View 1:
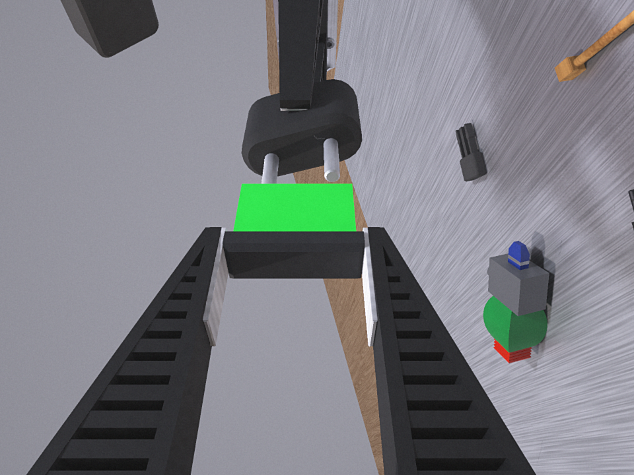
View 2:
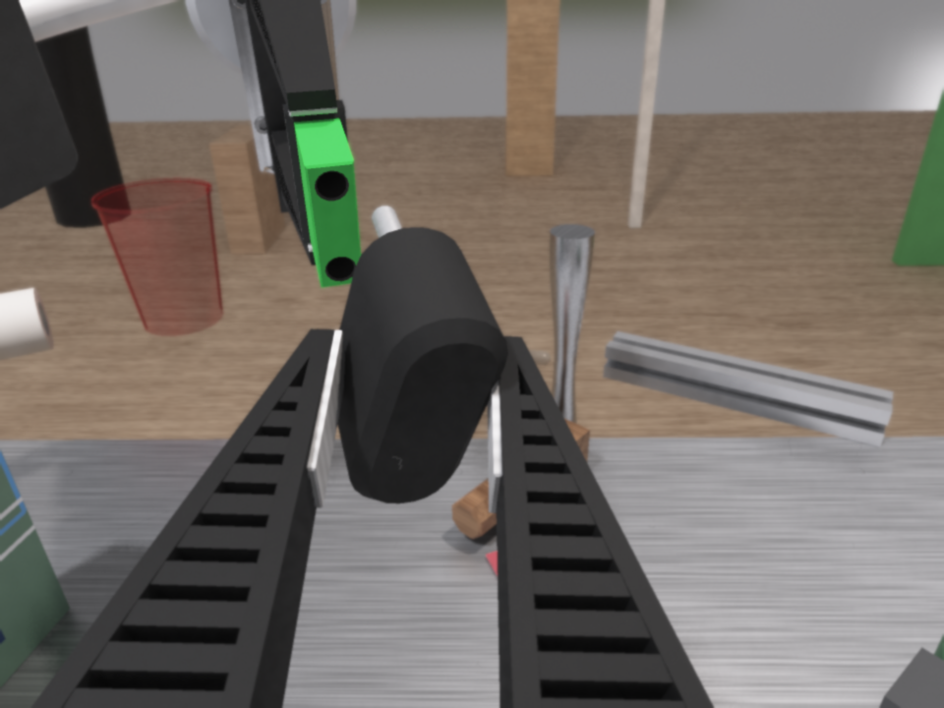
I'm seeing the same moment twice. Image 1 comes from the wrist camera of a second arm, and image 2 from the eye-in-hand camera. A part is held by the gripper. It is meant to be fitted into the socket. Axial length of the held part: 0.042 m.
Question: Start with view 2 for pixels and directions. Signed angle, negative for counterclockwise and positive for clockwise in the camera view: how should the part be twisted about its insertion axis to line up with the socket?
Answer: -16°

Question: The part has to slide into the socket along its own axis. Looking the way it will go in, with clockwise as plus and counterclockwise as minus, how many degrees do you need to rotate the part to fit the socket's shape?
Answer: -16°
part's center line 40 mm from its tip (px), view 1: (302, 112)
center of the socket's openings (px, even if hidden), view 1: (297, 195)
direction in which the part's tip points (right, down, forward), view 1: [0.00, 0.70, -0.71]
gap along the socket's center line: 10.7 mm
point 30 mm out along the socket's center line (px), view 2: (364, 331)
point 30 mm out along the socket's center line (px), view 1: (300, 132)
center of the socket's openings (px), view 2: (336, 229)
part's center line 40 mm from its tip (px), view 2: (425, 419)
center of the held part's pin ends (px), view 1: (299, 184)
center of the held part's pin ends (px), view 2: (371, 259)
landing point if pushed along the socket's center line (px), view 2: (361, 227)

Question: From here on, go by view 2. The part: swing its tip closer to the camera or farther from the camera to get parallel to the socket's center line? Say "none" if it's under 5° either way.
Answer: none
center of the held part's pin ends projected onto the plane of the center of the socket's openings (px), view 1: (298, 209)

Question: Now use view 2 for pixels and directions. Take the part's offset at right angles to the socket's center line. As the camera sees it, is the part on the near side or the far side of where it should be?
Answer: the far side

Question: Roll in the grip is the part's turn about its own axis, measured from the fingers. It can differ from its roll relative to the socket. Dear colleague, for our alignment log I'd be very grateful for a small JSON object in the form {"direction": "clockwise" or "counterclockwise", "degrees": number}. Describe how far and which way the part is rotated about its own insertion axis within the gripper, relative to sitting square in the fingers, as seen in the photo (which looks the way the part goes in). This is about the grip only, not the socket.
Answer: {"direction": "clockwise", "degrees": 16}

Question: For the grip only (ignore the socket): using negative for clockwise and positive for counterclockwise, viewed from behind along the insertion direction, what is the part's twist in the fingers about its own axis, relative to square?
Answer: -16°
